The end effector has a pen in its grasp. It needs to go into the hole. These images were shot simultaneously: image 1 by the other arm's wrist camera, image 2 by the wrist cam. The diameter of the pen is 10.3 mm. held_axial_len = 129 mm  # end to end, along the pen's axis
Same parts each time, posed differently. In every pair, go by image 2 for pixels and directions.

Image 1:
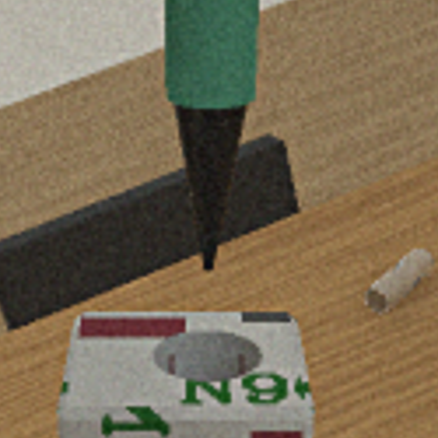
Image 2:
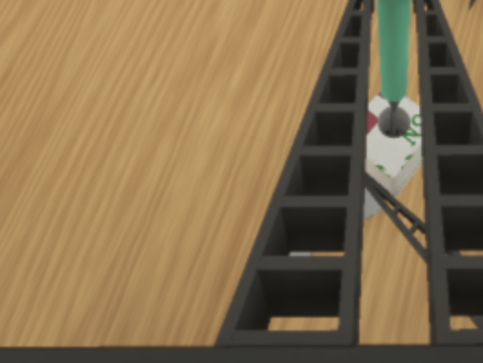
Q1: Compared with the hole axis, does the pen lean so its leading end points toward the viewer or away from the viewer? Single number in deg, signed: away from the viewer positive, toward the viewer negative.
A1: 0

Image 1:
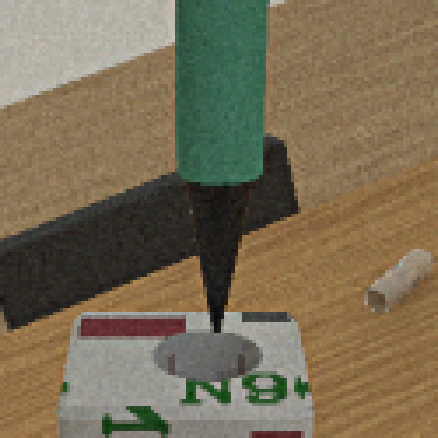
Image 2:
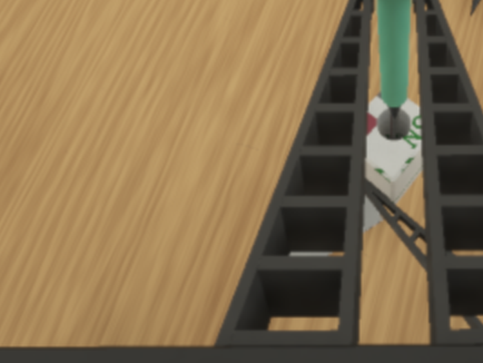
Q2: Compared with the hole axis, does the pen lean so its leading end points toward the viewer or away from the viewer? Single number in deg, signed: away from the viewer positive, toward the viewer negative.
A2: 0

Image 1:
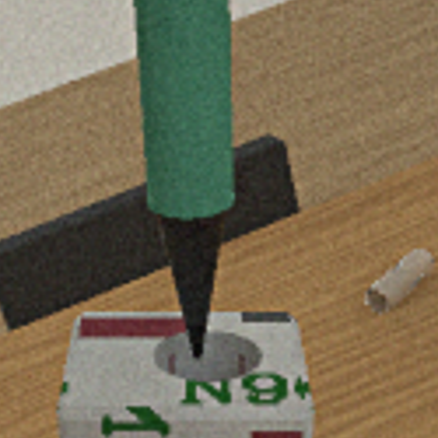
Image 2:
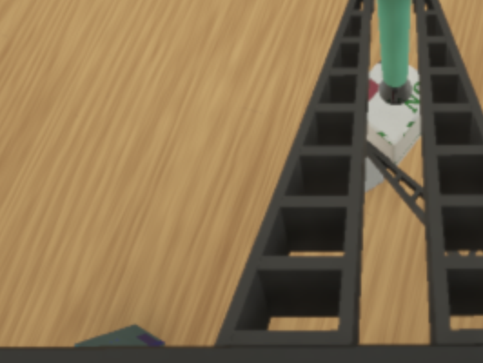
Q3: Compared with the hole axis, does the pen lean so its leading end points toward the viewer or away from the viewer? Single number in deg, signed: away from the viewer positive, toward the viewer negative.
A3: 3
